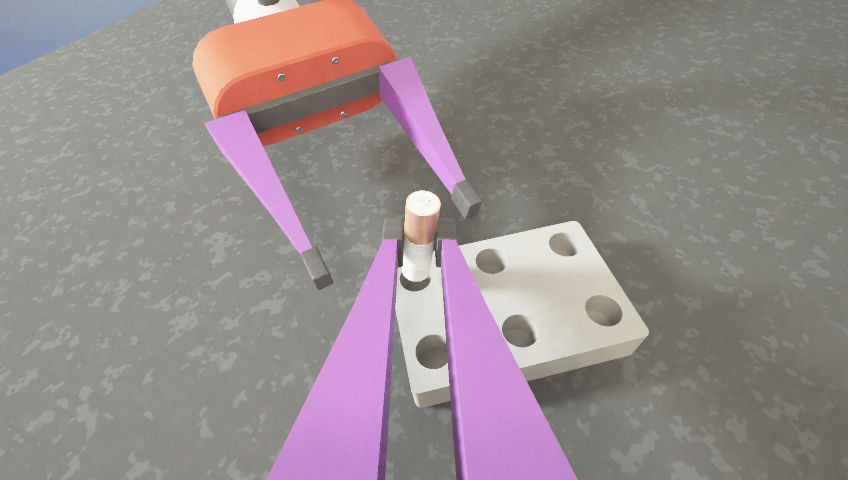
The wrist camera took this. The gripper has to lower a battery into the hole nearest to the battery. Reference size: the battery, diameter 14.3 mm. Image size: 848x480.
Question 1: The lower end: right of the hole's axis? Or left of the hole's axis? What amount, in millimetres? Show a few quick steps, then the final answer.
Lower end at (415, 270), hole at (415, 277)
Gap along the axis ≈ 7.5 mm
Pushed straight in, it lands at (417, 278)
Its miss has a component of 1.7 px right
Scale that way ≈ 1.91 px/mm
Offset = 1.7 / 1.91 = 0.9 mm
So: right, 0.9 mm
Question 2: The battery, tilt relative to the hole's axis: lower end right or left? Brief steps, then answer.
Lower end at (415, 270)
50 mm back along its center line: (423, 202)
If it were straight, that would be at (405, 200)
The difference has a component of 17.8 px right
At about 2.45 px/mm, that's 17.8 / 2.45 = 7.3 mm
Its rear end leans asin(7.3 / 50) = 8° that way, so its lower end points left
So: left
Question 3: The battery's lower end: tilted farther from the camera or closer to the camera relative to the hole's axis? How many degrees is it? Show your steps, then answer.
Lower end at (415, 270)
50 mm back along its center line: (423, 202)
If it were straight, that would be at (405, 200)
The difference has a component of 3.6 px closer to the camera
At about 1.74 px/mm, that's 3.6 / 1.74 = 2.1 mm
Its rear end leans asin(2.1 / 50) = 2° that way, so its lower end points farther from the camera
So: farther, 2°
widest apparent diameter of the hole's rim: 32 px
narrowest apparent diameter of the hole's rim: 26 px
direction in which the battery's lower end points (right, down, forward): [-0.08, 0.61, 0.79]
